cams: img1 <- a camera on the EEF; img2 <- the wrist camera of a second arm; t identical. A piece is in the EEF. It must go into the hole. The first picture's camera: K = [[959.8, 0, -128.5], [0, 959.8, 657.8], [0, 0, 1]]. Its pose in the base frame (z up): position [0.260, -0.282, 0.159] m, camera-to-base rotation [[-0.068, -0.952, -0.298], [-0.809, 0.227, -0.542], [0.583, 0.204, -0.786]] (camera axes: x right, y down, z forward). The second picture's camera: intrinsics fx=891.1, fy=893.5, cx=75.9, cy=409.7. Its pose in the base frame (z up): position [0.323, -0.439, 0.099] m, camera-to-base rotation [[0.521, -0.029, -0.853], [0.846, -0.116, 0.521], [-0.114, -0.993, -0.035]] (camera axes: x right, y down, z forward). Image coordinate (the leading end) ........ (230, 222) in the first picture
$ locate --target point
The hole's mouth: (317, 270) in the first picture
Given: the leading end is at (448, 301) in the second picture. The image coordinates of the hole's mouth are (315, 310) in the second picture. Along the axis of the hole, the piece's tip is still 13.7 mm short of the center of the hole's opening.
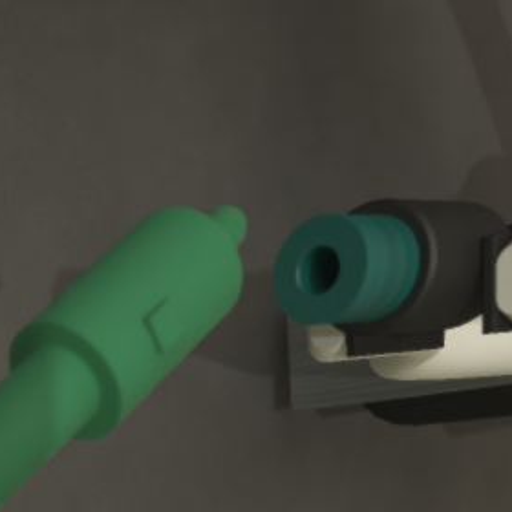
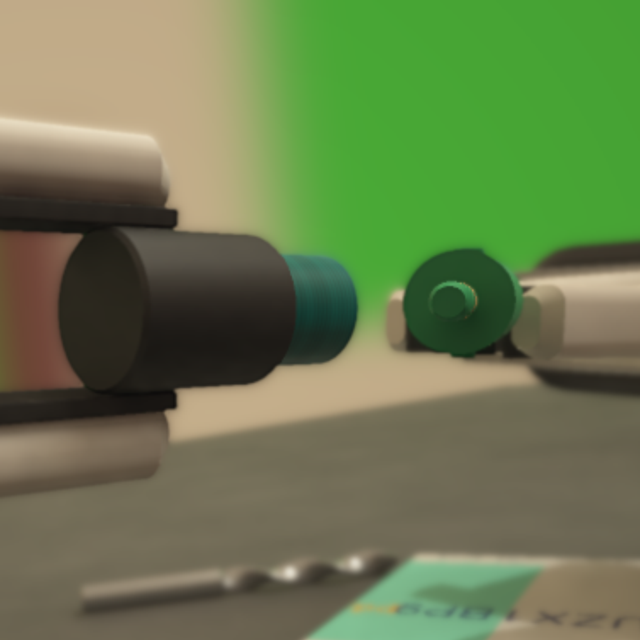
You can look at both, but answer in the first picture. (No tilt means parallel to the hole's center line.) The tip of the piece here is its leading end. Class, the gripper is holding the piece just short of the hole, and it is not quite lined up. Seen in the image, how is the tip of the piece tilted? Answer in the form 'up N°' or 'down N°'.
up 28°
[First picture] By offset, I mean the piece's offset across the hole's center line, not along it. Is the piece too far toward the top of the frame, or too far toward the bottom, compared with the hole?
Too far toward the top
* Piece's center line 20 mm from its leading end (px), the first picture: (101, 347)
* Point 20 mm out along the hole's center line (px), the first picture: (178, 274)
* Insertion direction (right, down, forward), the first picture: [0.84, -0.22, 0.50]
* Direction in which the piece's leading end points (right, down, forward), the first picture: [0.66, -0.67, 0.34]
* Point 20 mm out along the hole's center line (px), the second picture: (452, 310)
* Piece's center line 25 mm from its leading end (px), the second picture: (472, 301)
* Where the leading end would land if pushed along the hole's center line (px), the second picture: (350, 301)
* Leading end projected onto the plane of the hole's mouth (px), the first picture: (323, 223)
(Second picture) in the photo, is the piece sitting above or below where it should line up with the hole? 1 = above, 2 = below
1
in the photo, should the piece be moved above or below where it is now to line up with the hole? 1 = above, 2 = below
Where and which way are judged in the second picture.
2
